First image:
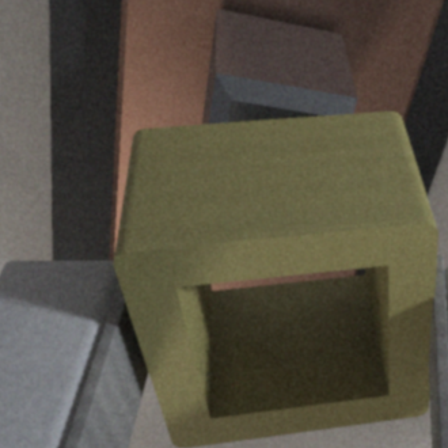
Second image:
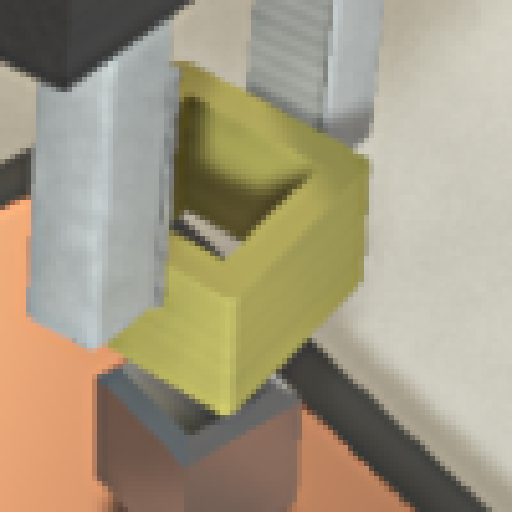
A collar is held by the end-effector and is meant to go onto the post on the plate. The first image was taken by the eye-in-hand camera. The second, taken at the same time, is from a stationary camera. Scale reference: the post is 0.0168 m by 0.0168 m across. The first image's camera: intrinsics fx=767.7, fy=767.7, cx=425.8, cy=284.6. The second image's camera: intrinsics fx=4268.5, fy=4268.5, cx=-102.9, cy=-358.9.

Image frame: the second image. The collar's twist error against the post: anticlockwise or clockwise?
The twist error is anticlockwise.

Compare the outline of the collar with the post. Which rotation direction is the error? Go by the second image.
Counterclockwise
